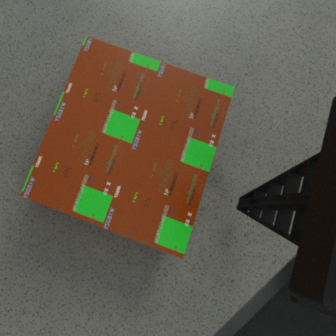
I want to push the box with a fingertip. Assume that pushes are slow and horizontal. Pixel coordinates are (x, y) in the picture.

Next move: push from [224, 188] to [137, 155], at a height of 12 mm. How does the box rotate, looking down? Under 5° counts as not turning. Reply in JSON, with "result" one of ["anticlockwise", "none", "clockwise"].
{"result": "none"}
